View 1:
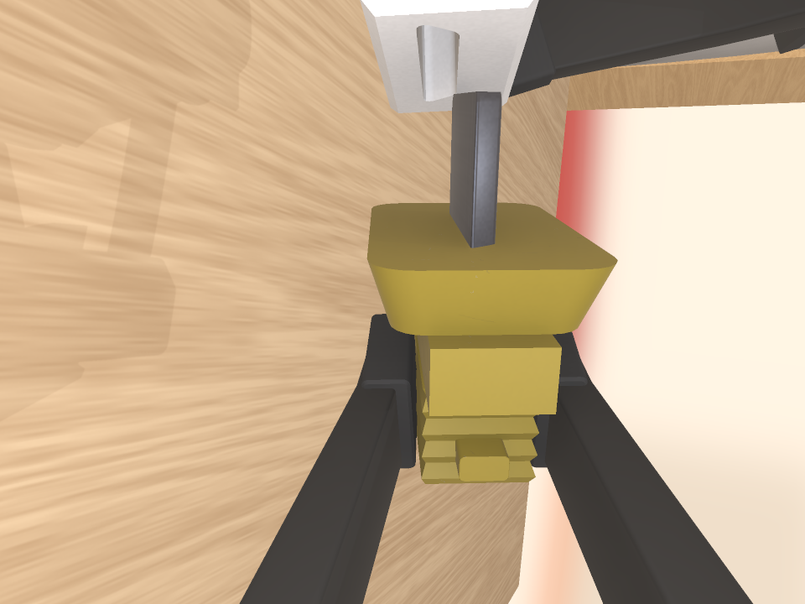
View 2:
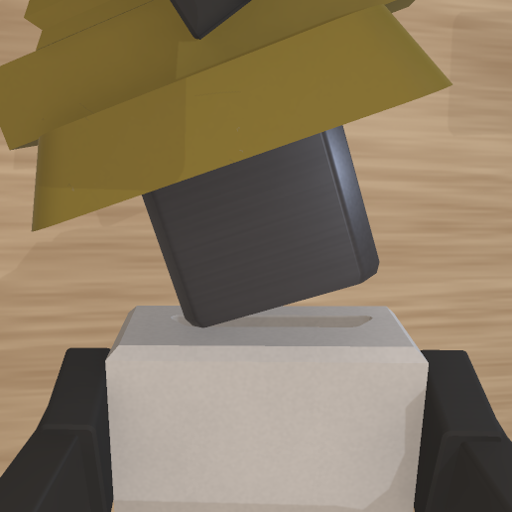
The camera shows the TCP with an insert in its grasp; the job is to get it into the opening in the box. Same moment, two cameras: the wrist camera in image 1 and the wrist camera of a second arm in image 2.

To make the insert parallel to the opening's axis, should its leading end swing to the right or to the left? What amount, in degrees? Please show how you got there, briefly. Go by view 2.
Leading end at [280, 302]
30 mm back along its center line: [220, 110]
If it were straight, that would be at [286, 98]
The difference has a component of 66.0 px to the left
At about 7.04 px/mm, that's 66.0 / 7.04 = 9.4 mm
Its back end leans asin(9.4 / 30) = 18° that way, so its leading end points to the right
So: Left, 18°

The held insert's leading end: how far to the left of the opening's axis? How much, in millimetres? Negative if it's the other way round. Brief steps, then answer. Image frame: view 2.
Leading end at [280, 302], opening at [270, 320]
Gap along the axis ≈ 4.9 mm
Pushed straight in, it lands at [279, 332]
Its miss has a component of 9.2 px to the right
Scale that way ≈ 6.24 px/mm
Offset = 9.2 / 6.24 = 1.5 mm
So: -1.5

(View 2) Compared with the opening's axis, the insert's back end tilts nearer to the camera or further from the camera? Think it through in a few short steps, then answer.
If it were straight, the insert would be seen about 74° from end-on
It's seen about 76° from end-on
Its back end leans 76 - 74 = 2° further from the camera, so its leading end points nearer to the camera
So: Further

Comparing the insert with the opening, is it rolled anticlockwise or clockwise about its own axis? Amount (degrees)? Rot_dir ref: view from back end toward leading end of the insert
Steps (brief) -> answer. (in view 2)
Across its leading end, its midline runs from [192, 327] to [375, 276]
Matched to the opening, that would run from [191, 330] to [373, 274]
So it's rolled about 6° clockwise
So: Clockwise, 6°

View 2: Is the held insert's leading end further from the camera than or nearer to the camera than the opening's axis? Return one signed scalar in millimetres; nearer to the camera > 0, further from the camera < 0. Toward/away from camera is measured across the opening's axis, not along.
+6.0

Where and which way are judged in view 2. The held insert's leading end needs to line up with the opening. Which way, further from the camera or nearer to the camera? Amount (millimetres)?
Further, 6.0 mm
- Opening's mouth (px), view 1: [439, 68]
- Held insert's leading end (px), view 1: [475, 93]
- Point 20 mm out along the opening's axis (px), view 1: [441, 184]
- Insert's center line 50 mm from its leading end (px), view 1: [465, 363]
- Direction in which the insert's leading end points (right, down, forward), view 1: [0.00, -0.95, -0.31]
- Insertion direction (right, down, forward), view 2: [0.02, 0.94, 0.34]
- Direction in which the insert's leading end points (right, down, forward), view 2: [0.33, 0.91, 0.26]
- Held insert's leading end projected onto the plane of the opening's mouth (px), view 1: [474, 64]
